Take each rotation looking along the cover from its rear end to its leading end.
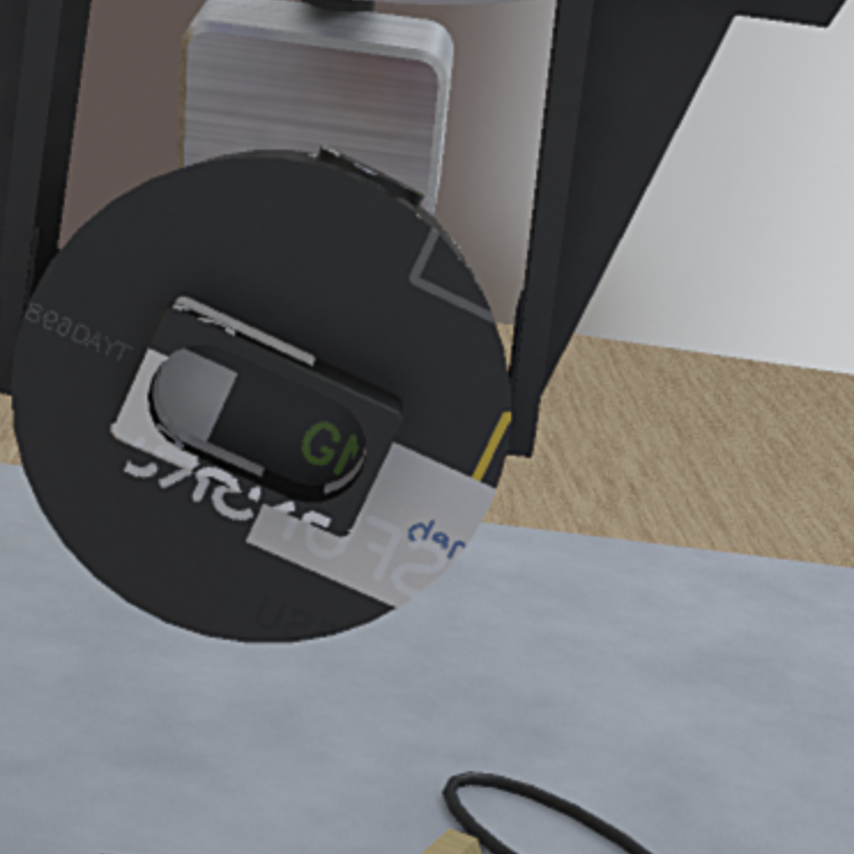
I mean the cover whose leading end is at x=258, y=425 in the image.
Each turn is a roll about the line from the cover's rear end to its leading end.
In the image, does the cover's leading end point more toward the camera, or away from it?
Toward
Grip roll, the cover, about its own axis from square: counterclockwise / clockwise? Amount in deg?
Counterclockwise, 19°
